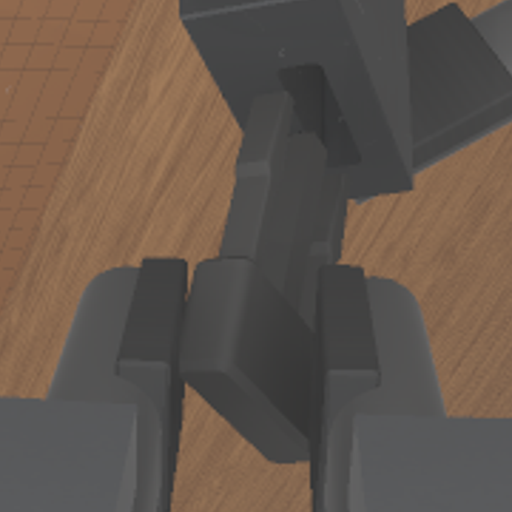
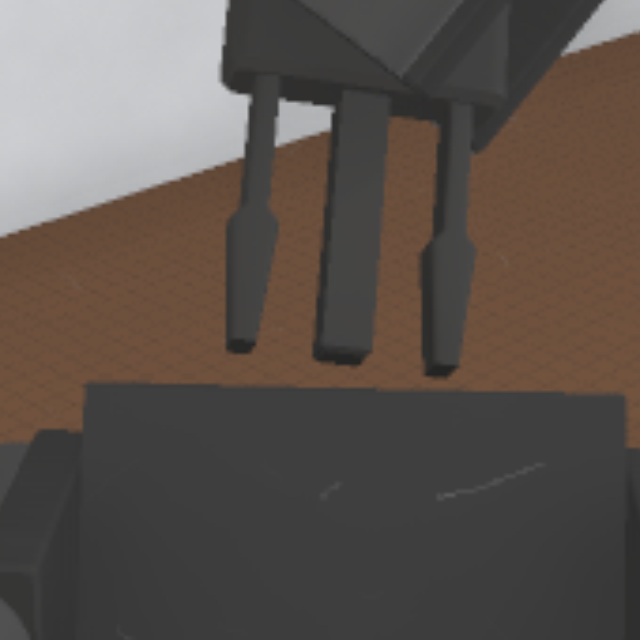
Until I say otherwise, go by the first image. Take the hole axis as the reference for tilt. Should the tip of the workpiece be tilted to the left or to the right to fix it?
The tip should be tilted to the left.

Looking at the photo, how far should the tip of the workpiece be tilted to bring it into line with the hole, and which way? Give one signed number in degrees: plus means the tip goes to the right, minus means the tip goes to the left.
-8°

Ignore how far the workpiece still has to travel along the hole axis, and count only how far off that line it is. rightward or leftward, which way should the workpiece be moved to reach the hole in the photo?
rightward

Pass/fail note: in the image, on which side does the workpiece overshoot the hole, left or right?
Left

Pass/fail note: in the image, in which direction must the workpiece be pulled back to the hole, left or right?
Right

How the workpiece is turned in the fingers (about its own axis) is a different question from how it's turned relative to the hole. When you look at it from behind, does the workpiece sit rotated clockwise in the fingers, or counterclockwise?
counterclockwise

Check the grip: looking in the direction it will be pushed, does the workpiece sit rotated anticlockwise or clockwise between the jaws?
It sits rotated anticlockwise between the jaws.

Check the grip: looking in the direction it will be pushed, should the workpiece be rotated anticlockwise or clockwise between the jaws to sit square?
It should be rotated clockwise between the jaws.

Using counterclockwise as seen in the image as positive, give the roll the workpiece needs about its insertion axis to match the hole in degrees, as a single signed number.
-9

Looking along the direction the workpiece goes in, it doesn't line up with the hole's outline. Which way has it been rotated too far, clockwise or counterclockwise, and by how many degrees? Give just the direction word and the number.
counterclockwise 9
